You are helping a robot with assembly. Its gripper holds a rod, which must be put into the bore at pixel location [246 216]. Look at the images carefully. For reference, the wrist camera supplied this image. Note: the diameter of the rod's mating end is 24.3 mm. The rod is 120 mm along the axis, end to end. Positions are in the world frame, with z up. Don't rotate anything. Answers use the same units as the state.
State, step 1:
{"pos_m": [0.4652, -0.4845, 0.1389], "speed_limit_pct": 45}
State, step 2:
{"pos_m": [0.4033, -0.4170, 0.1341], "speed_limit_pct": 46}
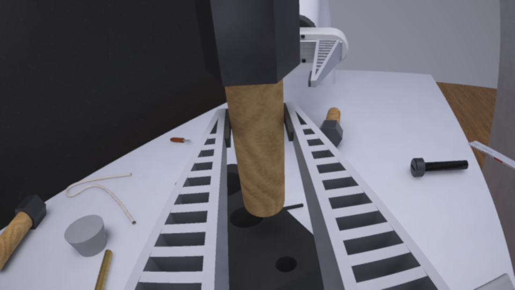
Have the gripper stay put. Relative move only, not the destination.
[0.0000, 0.0000, 0.0000]
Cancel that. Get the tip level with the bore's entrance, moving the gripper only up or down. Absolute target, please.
[0.4033, -0.4170, 0.1060]
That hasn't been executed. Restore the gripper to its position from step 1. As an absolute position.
[0.4652, -0.4845, 0.1389]
